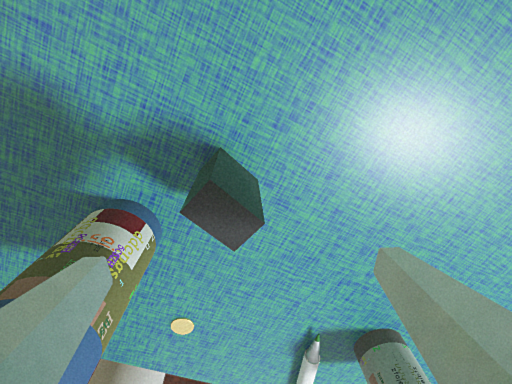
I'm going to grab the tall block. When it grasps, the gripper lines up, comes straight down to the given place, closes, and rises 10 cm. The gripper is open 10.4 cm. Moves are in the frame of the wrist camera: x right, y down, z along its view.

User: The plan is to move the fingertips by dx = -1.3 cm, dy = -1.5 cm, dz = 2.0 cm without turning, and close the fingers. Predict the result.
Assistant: The fingers miss it, and close on air.

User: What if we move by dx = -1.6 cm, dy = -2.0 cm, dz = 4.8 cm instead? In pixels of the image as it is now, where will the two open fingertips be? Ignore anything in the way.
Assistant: (131, 208) and (310, 203)

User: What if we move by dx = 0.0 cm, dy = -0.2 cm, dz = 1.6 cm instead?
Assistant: (130, 254) and (359, 246)

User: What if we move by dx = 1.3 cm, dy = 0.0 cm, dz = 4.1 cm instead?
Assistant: (177, 245) and (364, 239)

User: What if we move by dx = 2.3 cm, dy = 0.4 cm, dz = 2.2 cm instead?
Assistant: (184, 263) and (400, 256)

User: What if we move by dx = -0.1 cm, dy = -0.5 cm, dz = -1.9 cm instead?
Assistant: (69, 270) and (402, 259)

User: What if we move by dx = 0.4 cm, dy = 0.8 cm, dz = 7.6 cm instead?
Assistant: (180, 245) and (329, 241)

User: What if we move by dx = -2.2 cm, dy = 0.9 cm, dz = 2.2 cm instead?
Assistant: (89, 273) and (308, 265)
